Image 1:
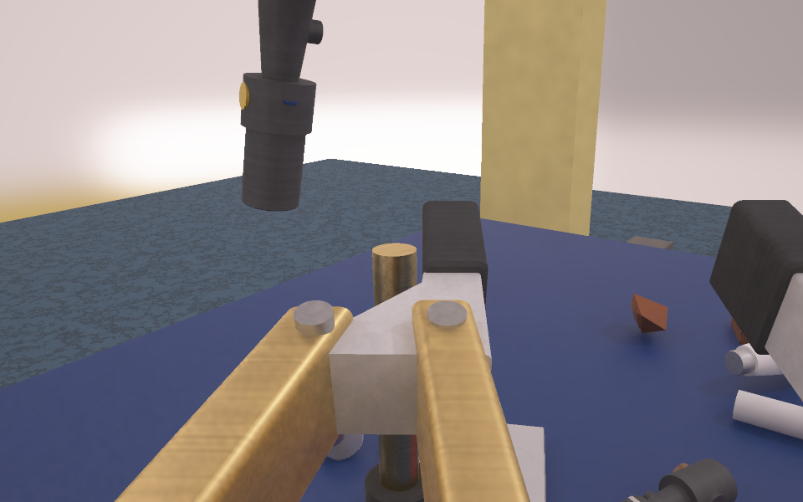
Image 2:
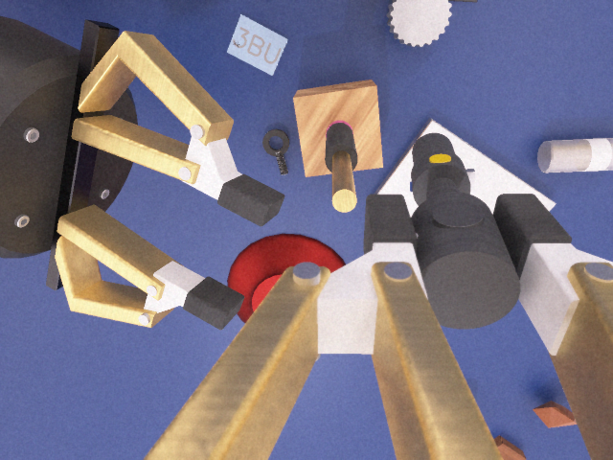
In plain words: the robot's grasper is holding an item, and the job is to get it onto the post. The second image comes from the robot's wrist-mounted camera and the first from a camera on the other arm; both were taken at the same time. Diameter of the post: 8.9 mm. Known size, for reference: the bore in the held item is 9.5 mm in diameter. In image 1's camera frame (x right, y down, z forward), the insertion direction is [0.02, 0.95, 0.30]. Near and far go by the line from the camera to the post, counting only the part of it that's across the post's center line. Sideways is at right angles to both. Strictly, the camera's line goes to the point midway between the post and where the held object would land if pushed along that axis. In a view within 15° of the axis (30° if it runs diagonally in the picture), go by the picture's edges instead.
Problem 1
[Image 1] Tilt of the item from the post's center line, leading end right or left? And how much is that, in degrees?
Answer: 9 degrees left
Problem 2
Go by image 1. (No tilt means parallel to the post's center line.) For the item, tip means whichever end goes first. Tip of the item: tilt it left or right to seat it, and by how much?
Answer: Right by 9°
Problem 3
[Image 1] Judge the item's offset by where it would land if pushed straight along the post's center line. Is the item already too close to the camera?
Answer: No
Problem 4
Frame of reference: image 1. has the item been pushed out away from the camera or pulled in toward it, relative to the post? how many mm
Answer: pushed out away from the camera, 22.7 mm
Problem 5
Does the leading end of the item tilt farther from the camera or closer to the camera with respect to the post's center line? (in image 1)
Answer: Farther
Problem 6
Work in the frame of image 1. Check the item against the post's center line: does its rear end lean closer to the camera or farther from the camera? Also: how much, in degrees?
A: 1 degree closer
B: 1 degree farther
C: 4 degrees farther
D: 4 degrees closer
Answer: D
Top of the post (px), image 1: (394, 249)
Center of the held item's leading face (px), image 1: (270, 202)
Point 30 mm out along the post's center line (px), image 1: (391, 95)
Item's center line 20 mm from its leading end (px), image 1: (277, 114)
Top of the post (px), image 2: (344, 200)
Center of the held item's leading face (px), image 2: (432, 151)
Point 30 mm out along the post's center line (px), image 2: (347, 237)
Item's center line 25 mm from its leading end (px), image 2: (440, 186)
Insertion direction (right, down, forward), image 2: [0.04, -0.42, 0.91]
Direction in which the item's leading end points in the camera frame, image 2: [0.14, -0.54, 0.83]
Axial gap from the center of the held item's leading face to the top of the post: 5.6 mm
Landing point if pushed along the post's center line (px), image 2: (428, 147)
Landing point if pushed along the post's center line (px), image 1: (272, 226)
